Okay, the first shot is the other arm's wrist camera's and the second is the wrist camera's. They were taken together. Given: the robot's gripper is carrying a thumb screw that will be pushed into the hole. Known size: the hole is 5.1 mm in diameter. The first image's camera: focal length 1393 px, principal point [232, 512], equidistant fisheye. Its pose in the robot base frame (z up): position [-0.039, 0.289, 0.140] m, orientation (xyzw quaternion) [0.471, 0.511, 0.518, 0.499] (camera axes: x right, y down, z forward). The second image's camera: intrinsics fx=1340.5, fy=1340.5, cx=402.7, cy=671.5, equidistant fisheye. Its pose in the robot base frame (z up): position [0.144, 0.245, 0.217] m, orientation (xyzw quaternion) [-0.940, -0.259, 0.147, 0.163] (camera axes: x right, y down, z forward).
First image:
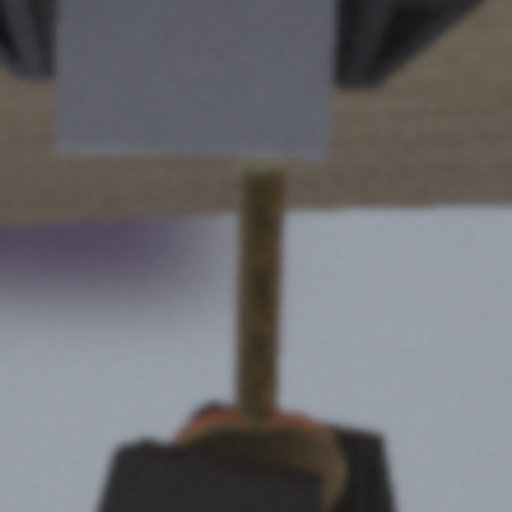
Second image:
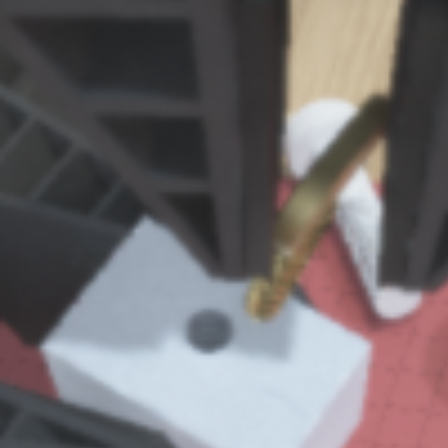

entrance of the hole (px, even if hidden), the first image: [207, 135]
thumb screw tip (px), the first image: [262, 161]
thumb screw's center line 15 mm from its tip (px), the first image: [258, 330]
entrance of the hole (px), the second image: [208, 331]
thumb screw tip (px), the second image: [261, 304]
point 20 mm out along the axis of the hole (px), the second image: [199, 229]
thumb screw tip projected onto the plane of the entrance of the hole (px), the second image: [261, 314]
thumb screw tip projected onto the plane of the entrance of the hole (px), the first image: [263, 133]
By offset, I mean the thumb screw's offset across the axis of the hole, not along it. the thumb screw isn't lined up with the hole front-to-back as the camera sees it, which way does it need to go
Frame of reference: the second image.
forward, toward the camera
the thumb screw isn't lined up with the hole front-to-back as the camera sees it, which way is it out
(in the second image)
back, away from the camera
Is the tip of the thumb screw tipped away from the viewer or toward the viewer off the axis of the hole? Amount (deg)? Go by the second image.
7 deg away
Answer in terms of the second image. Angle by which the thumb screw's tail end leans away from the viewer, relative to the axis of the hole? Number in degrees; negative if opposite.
-7
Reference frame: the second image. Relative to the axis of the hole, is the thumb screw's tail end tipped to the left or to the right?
right
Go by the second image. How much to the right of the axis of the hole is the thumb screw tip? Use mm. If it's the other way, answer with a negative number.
5
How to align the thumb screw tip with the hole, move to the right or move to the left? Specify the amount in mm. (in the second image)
5 mm left
